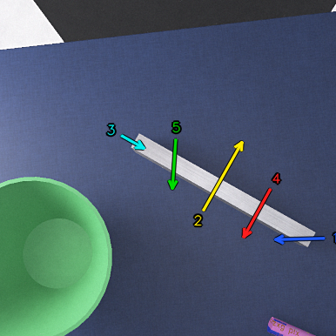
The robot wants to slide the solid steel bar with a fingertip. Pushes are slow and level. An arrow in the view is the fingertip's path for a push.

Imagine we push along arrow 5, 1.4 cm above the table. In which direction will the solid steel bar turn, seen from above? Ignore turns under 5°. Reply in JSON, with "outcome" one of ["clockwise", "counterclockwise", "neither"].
{"outcome": "counterclockwise"}
